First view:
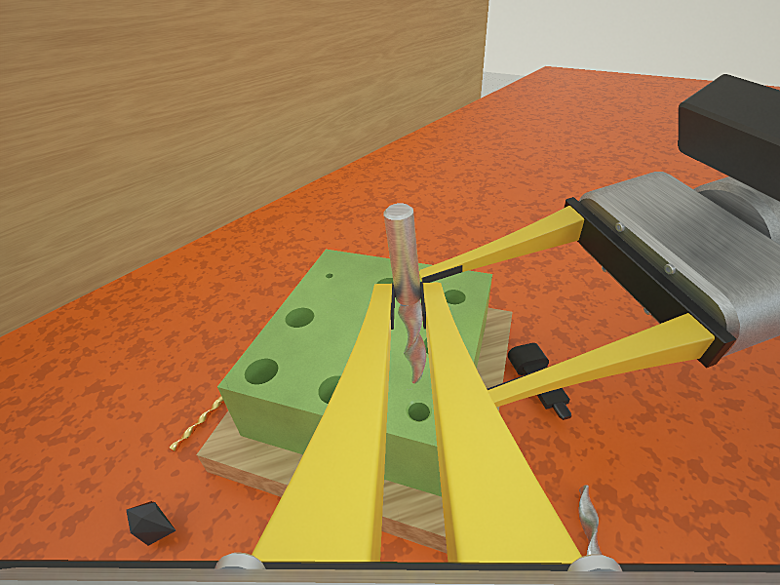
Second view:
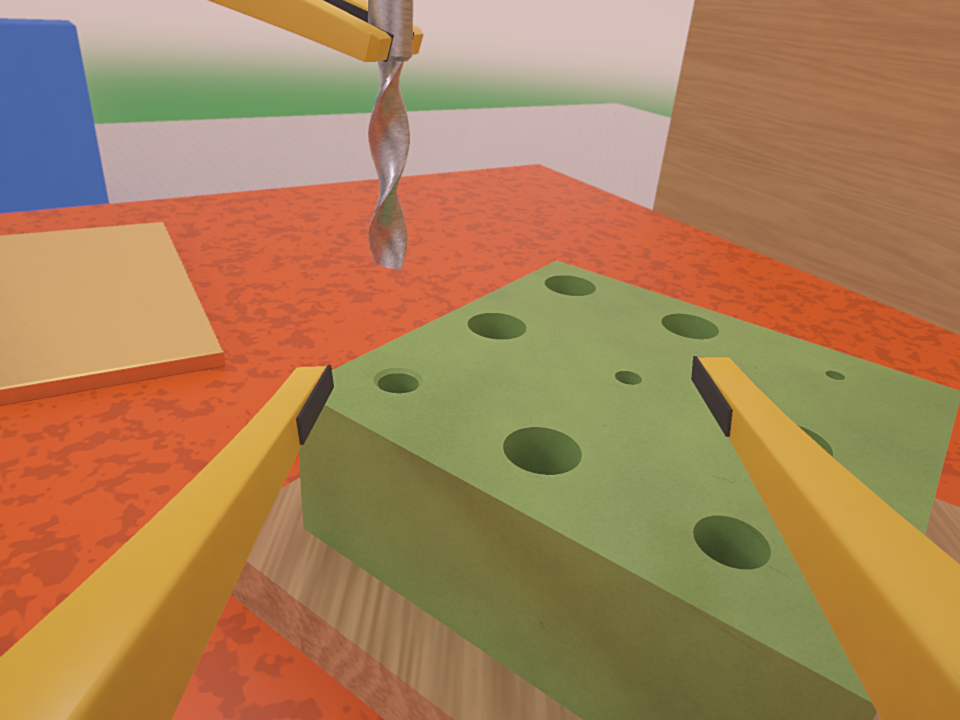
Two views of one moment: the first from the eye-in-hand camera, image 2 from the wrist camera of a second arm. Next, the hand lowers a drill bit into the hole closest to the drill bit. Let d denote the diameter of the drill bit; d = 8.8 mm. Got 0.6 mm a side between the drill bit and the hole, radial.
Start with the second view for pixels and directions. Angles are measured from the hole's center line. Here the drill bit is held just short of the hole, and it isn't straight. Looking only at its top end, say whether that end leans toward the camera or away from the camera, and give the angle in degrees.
Away from the camera, 4°

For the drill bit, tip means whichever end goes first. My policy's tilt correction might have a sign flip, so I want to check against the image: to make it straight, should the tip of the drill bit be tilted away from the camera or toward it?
The tip should be tilted away from the camera.

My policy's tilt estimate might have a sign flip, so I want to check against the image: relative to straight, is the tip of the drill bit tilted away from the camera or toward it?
The tip is tilted toward the camera.

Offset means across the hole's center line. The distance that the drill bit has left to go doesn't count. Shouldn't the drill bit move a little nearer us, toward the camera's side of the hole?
Yes

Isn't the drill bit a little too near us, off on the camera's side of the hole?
No

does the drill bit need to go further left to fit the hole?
no

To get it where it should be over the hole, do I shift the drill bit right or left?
right

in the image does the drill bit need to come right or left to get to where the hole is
right
